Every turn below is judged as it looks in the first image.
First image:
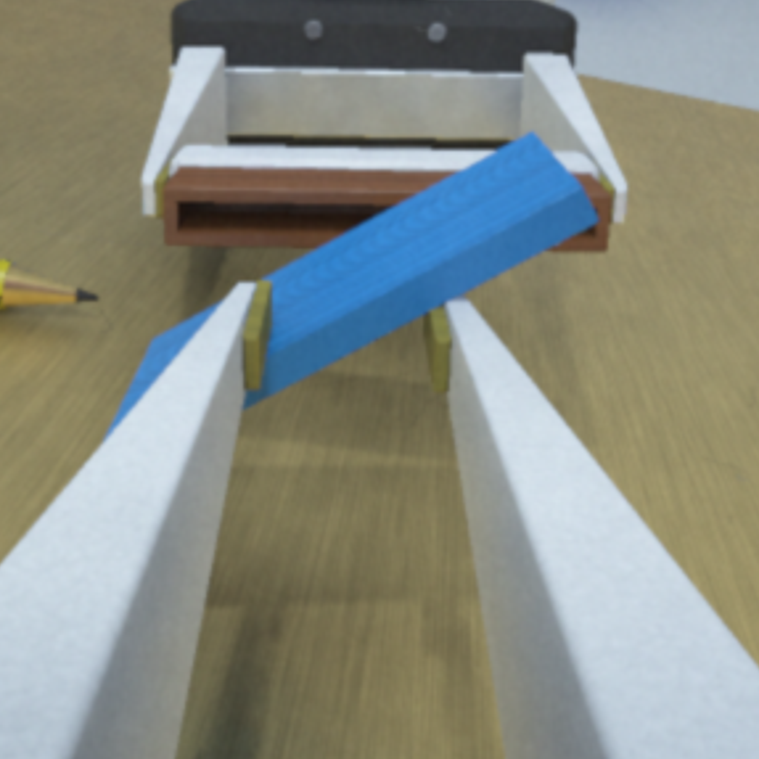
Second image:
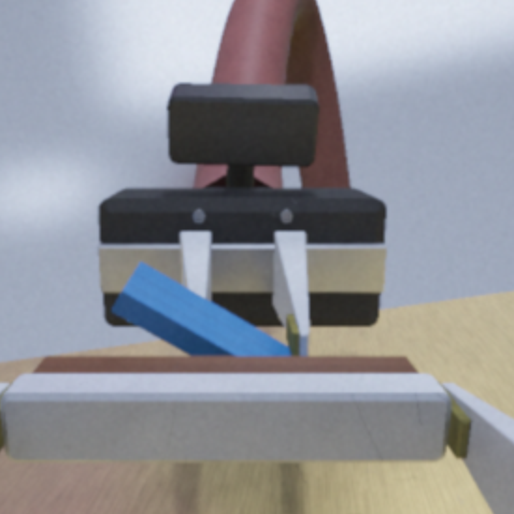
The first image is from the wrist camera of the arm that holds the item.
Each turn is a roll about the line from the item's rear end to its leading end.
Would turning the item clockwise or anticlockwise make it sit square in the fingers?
clockwise
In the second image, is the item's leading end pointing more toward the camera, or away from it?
toward
